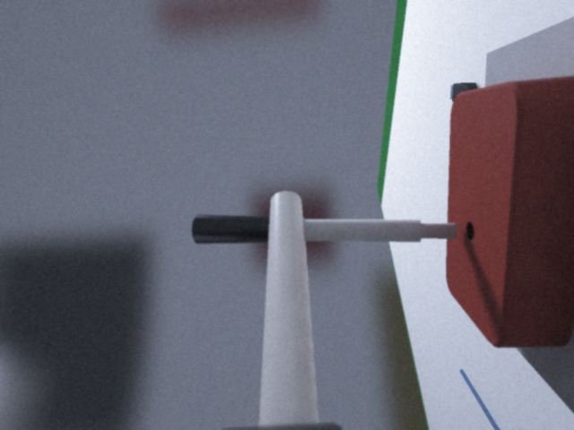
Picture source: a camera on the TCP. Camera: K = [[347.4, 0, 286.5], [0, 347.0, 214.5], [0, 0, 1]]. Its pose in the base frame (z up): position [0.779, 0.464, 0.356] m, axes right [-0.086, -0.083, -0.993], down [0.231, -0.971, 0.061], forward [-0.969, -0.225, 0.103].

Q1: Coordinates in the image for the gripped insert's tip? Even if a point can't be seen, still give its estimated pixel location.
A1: [454, 231]
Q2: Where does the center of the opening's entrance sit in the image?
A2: [470, 230]
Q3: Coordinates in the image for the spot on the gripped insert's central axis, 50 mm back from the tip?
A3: [300, 229]
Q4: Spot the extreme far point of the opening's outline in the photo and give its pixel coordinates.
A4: [466, 231]
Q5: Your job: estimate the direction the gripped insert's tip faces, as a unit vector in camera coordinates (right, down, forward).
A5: [0.98, 0.00, -0.21]
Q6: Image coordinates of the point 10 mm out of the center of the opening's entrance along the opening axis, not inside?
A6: [435, 232]
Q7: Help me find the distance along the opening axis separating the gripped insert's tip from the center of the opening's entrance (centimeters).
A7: 0.24 cm
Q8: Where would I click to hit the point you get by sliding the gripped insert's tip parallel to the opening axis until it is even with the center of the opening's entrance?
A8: [462, 230]
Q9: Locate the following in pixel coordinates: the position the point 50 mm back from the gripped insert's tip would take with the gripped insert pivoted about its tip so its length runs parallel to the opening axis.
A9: [298, 239]
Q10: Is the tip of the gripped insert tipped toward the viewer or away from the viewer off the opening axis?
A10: Toward
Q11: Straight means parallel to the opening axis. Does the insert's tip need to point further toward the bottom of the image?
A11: No
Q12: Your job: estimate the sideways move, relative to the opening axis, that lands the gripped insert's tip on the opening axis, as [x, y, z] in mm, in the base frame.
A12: [5.2, 1.5, 0.0]
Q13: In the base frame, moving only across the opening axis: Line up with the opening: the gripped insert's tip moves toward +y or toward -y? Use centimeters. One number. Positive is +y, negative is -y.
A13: +0.15
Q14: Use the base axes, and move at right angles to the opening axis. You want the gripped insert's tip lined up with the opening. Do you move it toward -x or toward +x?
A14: +x
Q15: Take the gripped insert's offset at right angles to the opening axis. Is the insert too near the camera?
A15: No
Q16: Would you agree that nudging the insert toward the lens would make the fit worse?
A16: No
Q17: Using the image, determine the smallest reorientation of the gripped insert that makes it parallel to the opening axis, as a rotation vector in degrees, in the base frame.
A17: [2, 7, 0]
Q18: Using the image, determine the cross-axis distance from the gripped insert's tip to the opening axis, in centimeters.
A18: 0.54 cm
